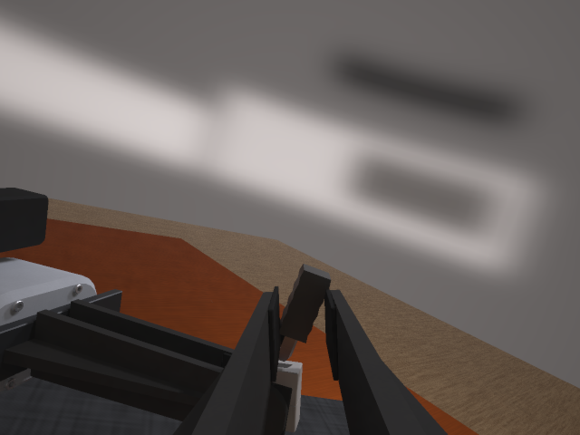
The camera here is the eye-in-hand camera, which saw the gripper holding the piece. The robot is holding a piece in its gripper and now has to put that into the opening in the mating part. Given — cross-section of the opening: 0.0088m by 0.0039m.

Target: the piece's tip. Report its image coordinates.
(280, 359)
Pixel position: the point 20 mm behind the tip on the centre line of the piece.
(298, 315)
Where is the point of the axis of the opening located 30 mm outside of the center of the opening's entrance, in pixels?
(285, 292)
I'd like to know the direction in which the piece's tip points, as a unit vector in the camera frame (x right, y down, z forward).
[-0.36, 0.92, 0.16]
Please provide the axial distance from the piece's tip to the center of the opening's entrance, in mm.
3.0
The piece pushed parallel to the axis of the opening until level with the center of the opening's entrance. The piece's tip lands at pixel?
(280, 366)
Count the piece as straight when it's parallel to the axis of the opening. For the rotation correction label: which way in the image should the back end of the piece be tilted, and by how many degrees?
Left, 18°
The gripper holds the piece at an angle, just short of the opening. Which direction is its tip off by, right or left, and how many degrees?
Left, 18 degrees
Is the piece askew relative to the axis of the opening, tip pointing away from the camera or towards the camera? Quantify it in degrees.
6° away
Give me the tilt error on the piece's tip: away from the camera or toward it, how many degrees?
Away from the camera, 6°
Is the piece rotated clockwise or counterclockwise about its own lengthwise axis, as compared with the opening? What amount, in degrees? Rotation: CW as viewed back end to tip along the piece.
14° counterclockwise
